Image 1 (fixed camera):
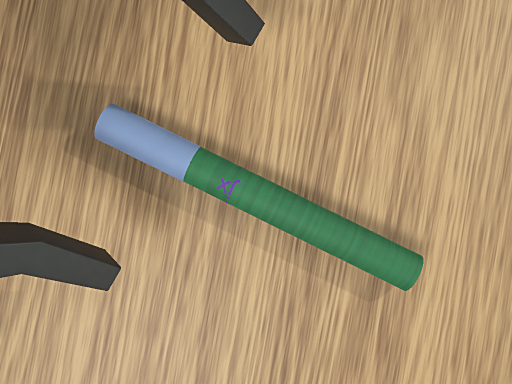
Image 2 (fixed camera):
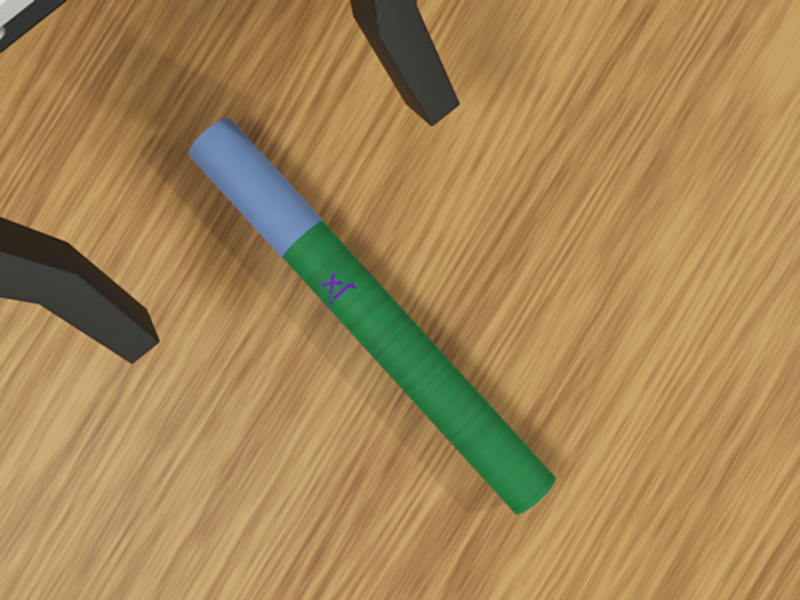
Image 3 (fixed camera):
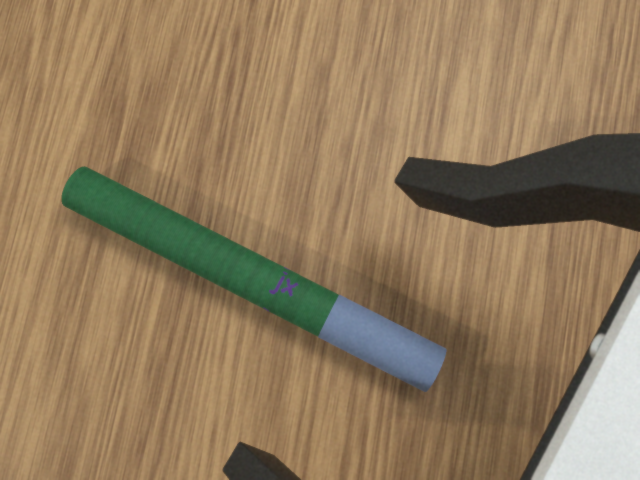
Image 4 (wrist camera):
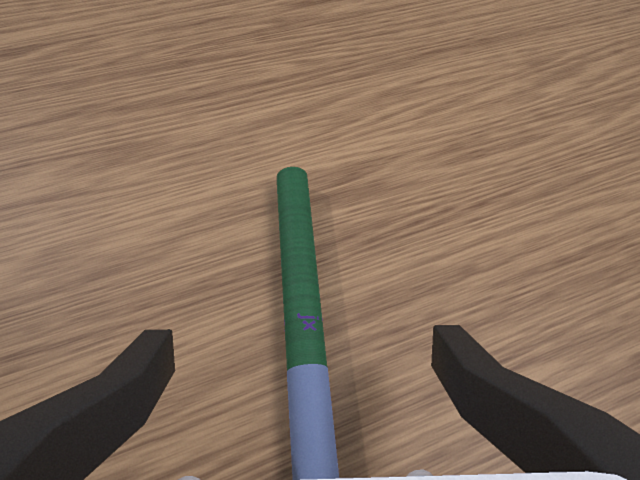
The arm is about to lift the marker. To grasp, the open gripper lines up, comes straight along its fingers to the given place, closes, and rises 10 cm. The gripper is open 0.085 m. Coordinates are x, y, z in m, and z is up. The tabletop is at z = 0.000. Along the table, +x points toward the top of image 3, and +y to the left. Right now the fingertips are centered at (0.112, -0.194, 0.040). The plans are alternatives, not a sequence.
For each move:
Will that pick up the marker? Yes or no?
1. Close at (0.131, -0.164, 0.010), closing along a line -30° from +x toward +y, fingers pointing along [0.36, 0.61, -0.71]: Yes
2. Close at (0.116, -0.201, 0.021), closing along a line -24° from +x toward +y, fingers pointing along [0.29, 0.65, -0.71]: No
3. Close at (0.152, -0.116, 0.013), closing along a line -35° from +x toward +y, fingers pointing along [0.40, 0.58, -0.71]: Yes
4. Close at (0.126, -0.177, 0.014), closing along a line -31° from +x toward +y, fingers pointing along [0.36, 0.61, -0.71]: Yes
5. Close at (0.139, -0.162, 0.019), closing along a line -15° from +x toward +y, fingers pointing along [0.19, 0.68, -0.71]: No
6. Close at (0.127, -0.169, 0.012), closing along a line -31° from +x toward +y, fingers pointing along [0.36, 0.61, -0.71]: Yes
